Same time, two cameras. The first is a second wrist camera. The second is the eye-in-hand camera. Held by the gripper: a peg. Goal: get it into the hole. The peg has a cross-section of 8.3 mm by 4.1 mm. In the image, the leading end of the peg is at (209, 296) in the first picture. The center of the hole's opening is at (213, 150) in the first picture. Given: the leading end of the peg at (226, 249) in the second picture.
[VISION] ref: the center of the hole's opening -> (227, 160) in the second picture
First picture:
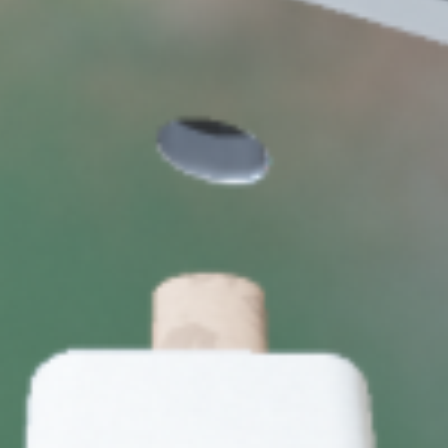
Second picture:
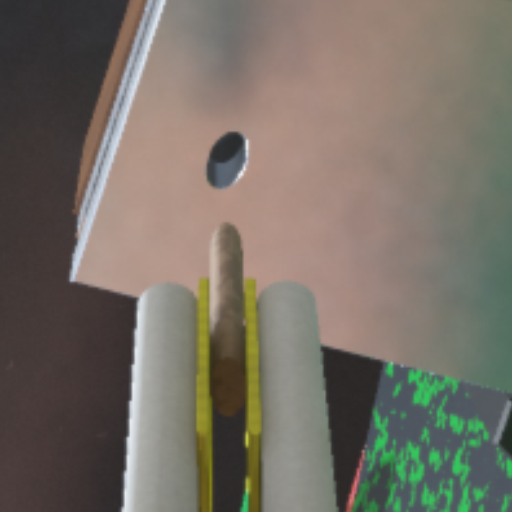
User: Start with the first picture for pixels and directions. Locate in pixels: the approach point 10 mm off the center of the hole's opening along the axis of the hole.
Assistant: (214, 216)
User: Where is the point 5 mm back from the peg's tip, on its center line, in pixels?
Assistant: (210, 335)
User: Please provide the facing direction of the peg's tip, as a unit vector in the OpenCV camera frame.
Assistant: [0.00, -0.40, 0.91]
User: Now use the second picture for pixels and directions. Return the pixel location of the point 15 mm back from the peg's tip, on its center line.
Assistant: (227, 319)
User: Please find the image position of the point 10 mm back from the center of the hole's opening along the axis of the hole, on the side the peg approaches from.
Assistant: (227, 198)
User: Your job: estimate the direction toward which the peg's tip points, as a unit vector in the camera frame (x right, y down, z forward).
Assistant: [0.00, -0.40, 0.91]
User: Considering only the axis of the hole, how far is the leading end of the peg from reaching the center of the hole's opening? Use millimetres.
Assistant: 21.7 mm
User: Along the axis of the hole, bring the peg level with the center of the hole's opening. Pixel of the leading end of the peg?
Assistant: (225, 164)
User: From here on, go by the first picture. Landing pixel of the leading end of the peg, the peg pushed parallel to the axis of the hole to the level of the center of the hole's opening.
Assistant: (206, 148)
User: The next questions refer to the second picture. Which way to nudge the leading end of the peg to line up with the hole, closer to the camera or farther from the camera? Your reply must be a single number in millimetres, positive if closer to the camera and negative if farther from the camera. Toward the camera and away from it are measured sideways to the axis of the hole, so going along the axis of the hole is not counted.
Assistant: 0.6
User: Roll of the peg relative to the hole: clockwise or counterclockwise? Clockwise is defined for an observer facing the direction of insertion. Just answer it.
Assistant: Counterclockwise
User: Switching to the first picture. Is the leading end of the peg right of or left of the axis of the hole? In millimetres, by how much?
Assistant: 0.6 mm left
